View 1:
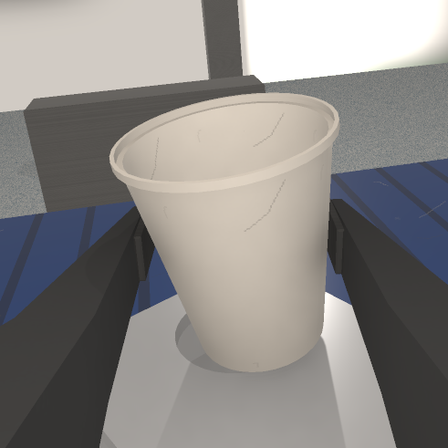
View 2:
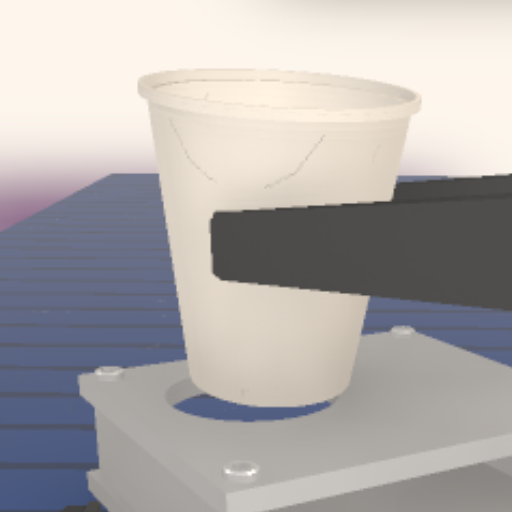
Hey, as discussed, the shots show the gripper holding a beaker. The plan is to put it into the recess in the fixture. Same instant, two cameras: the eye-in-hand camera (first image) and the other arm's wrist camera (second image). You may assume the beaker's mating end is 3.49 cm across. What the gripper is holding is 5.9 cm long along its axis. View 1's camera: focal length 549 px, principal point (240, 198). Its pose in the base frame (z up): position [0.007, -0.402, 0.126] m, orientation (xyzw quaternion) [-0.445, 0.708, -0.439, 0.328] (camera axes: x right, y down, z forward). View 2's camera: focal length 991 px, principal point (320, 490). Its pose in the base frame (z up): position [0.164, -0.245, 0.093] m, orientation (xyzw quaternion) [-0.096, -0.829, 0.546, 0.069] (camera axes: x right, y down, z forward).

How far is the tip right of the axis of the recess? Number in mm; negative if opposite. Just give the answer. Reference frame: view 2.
4

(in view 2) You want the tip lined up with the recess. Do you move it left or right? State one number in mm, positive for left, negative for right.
4

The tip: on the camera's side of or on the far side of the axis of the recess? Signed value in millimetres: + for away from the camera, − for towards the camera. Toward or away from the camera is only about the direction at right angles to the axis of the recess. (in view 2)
6

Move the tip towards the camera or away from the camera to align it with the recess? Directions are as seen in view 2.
towards

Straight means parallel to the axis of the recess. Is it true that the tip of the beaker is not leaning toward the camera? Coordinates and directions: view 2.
Yes

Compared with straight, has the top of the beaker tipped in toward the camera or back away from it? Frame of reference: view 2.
It has tipped 6 degrees in toward the camera.
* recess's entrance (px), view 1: (239, 328)
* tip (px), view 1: (261, 325)
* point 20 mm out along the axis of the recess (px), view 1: (233, 268)
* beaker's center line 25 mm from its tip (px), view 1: (246, 252)
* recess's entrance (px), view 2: (252, 393)
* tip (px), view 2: (270, 374)
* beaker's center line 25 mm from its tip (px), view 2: (274, 262)
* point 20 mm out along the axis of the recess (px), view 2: (250, 300)
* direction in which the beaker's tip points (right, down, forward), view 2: [-0.06, 0.87, 0.49]
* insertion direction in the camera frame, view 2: [-0.01, 0.92, 0.39]
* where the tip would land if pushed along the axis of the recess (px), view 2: (270, 385)
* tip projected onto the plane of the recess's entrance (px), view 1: (261, 332)

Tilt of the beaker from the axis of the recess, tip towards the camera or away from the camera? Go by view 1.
away

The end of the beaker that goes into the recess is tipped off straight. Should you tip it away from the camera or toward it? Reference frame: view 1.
toward
